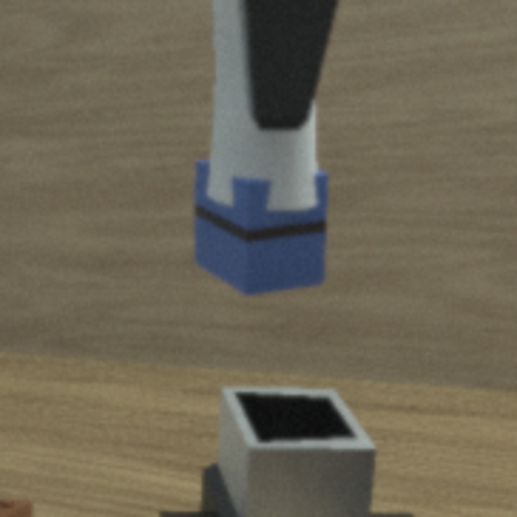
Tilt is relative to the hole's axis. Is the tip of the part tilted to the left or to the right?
The tip is tilted to the right.
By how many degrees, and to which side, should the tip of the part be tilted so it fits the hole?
2° to the left
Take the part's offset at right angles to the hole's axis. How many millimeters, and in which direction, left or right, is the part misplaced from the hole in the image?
4.7 mm, left
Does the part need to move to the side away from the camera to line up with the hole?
Yes
